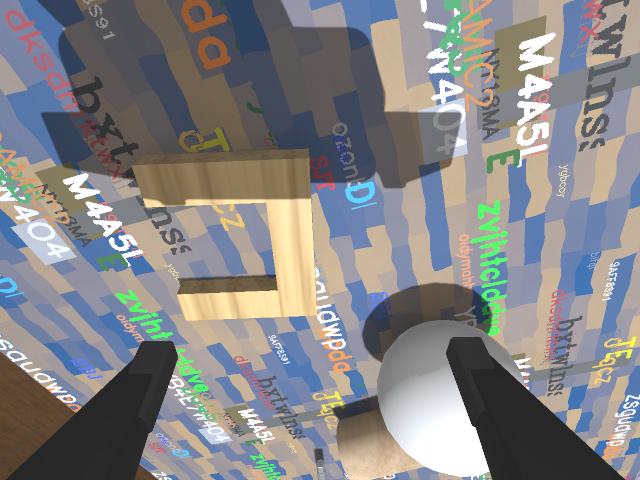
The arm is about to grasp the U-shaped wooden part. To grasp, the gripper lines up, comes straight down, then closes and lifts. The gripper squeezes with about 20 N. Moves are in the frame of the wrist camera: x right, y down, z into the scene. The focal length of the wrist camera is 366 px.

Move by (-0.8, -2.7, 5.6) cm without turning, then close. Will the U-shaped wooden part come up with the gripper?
No.

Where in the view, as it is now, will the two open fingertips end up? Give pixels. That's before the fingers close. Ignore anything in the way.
(209, 251) and (386, 249)

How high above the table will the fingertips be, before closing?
1.3 cm

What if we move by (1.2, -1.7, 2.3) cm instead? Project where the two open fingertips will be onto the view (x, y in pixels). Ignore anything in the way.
(235, 281) and (458, 278)

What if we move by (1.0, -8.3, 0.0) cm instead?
(211, 61) and (481, 62)

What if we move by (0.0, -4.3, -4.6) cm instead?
(67, 169) and (541, 168)

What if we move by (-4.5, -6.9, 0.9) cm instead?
(45, 121) and (297, 120)

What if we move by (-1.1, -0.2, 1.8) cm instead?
(165, 328) and (397, 325)

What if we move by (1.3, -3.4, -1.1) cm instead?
(208, 232) and (509, 230)

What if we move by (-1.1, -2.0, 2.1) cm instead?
(169, 272) and (396, 270)

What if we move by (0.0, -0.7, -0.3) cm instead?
(172, 328) and (450, 325)
